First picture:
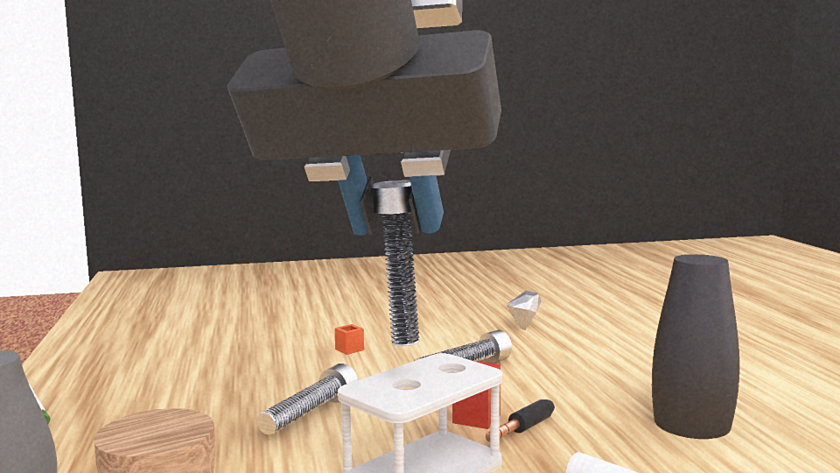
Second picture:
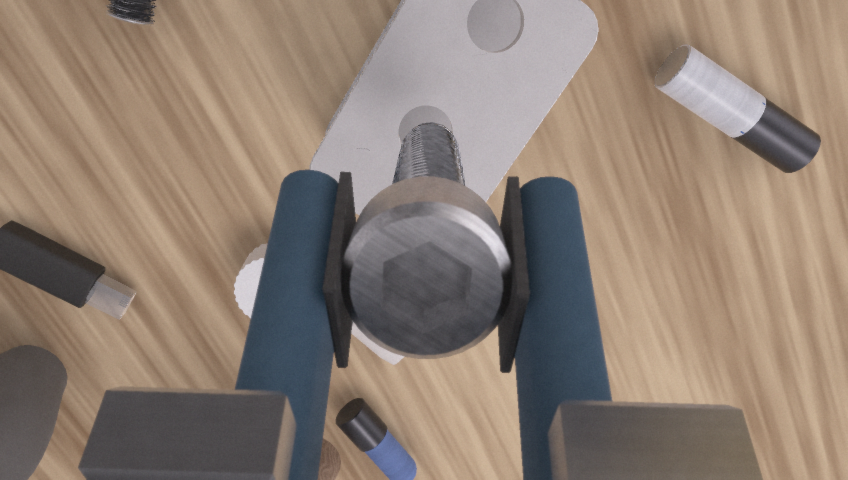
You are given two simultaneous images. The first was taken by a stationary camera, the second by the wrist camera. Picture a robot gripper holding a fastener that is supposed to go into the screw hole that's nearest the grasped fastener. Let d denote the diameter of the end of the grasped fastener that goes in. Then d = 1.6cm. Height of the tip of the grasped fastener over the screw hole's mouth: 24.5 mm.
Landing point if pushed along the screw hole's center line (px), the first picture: (406, 384)
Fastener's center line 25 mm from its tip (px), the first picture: (402, 298)
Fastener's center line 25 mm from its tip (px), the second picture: (429, 174)
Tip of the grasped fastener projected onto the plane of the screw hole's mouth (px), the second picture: (425, 133)
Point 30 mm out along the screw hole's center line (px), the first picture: (405, 332)
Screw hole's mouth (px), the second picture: (425, 132)
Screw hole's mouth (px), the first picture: (406, 384)
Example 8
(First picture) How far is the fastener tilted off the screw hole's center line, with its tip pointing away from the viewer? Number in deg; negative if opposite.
-1
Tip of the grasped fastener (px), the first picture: (405, 342)
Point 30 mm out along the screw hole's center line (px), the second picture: (431, 155)
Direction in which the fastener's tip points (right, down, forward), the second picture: [0.02, -0.35, 0.93]
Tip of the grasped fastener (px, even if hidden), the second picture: (430, 151)
